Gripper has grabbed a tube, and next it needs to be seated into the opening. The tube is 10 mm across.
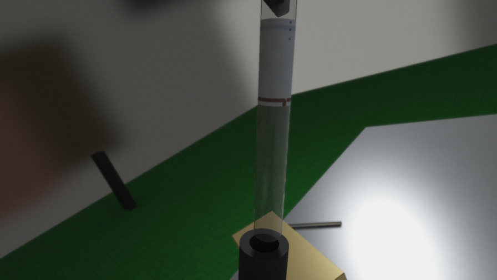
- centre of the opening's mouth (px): (264, 242)
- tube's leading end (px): (267, 233)
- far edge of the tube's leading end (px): (268, 226)
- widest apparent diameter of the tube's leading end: 25 px
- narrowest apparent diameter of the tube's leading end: 15 px
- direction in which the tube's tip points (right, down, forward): [-0.02, 0.96, 0.29]
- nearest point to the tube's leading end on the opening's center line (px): (264, 235)
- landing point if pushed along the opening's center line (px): (267, 241)
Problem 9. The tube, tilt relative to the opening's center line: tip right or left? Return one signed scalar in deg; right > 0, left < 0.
1
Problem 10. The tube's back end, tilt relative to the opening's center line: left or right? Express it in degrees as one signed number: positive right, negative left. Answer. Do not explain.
-1
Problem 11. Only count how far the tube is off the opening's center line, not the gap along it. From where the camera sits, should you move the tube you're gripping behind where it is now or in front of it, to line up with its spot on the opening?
In front
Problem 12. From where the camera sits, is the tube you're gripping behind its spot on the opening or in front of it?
Behind
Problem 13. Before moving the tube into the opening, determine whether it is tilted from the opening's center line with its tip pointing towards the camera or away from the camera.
away
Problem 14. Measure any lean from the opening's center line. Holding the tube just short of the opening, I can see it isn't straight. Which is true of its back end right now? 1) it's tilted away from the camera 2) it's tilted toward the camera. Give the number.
2
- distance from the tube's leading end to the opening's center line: 1.4 mm
